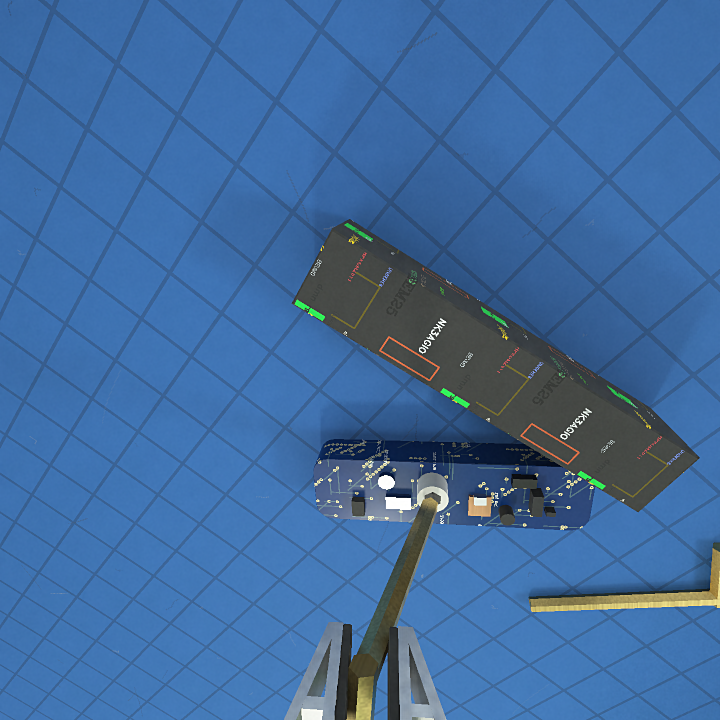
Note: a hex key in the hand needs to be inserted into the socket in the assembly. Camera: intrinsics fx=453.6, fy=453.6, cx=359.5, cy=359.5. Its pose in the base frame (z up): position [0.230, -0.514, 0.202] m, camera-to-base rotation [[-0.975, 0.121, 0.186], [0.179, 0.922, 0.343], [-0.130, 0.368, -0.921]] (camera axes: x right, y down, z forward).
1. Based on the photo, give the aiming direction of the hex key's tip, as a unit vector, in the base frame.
[-0.17, 0.21, -0.96]
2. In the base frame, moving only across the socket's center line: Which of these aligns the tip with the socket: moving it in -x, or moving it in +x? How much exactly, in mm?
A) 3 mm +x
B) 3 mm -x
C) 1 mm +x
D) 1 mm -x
D
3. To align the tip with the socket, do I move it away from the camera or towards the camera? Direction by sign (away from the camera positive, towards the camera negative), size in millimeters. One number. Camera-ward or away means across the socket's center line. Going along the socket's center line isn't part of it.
-1
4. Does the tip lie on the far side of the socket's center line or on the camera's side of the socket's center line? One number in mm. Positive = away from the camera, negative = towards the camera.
+1
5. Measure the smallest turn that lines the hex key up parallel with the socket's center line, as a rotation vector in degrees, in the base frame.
[-12, -10, 0]
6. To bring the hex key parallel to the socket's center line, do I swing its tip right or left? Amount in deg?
11° left
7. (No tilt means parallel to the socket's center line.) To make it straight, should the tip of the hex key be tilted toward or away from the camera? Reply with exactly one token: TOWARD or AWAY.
TOWARD
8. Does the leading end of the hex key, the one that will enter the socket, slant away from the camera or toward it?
away
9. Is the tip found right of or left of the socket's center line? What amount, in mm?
1 mm left
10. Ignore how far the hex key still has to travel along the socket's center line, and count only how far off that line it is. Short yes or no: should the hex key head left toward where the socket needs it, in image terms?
No
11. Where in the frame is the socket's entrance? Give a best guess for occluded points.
(432, 499)
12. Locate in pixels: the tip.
(430, 504)
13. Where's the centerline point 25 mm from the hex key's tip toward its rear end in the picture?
(417, 538)
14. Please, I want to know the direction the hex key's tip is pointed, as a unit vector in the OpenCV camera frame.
[0.33, -0.18, 0.93]
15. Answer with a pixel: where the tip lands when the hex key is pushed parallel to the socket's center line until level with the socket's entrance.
(430, 500)
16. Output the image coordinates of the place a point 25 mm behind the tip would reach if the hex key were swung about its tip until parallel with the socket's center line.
(431, 551)
